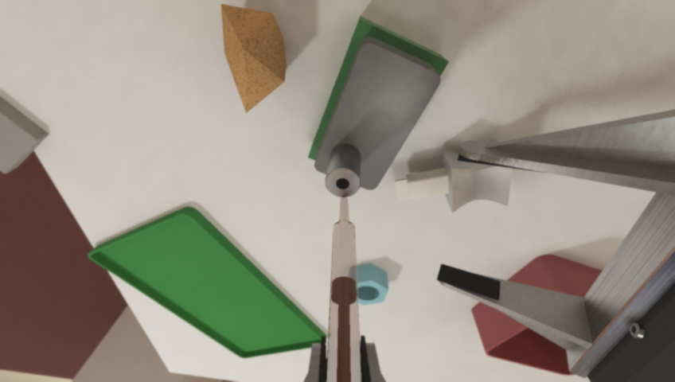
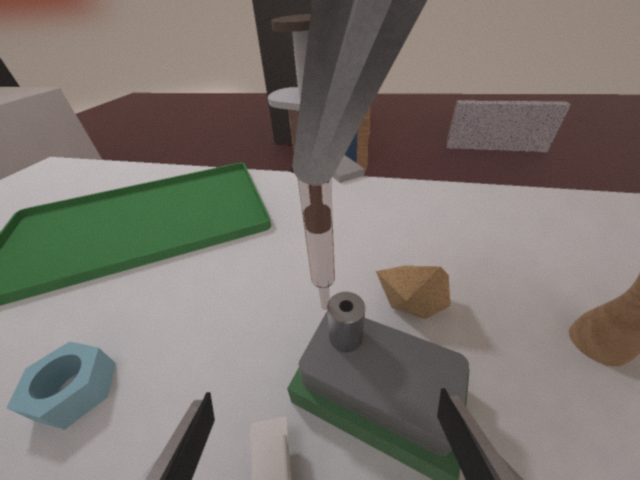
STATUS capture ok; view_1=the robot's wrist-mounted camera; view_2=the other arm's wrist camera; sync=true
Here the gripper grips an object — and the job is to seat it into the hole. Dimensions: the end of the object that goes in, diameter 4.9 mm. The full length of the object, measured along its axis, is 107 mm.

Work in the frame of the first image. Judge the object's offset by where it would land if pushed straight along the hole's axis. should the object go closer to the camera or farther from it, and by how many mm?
closer to the camera, 10 mm

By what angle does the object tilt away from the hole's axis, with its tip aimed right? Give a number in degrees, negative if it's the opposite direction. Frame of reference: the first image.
-3

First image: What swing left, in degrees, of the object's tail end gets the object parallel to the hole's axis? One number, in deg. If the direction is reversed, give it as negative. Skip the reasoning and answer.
3
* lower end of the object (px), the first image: [344, 199]
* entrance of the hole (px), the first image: [342, 183]
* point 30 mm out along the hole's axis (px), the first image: [338, 225]
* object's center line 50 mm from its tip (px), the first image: [343, 282]
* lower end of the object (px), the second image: [325, 306]
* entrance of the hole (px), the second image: [346, 306]
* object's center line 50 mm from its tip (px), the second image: [318, 226]
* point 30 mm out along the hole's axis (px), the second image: [347, 260]
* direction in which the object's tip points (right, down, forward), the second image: [0.06, 0.72, 0.69]
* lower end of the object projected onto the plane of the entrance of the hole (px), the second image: [325, 306]
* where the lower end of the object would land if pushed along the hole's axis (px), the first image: [344, 199]
